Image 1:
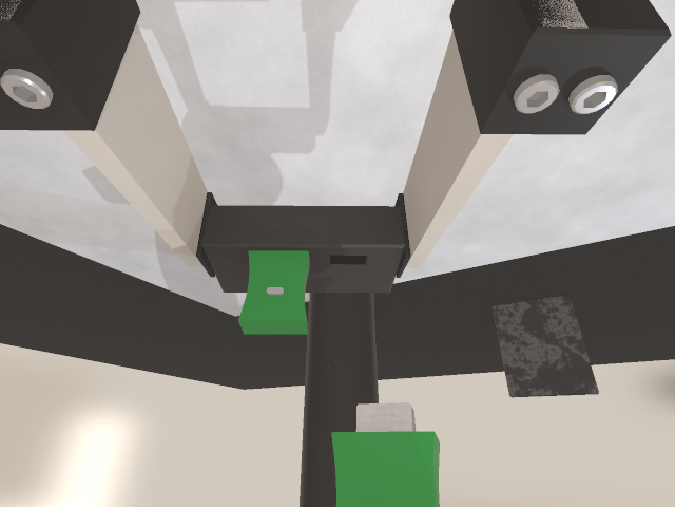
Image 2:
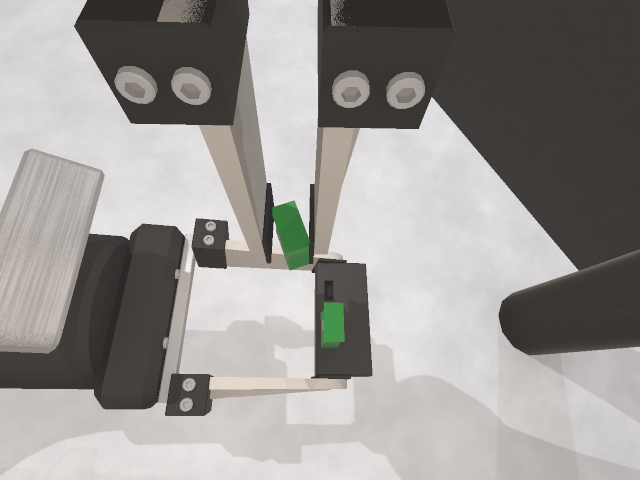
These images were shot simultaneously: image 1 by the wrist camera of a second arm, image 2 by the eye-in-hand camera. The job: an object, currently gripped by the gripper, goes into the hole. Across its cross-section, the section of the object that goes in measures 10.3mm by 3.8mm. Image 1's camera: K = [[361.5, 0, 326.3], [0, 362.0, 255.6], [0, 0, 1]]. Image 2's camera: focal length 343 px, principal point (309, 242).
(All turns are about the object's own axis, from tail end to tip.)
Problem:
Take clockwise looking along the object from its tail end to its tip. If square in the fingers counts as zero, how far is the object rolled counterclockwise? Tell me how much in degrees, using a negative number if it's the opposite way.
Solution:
20
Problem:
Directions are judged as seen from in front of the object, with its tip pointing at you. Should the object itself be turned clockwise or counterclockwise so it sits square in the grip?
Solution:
Counterclockwise
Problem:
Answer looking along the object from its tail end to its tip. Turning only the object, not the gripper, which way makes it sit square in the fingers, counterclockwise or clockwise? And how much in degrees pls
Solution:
Clockwise, 20°
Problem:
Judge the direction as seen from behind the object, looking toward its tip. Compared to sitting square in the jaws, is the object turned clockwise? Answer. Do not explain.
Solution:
No
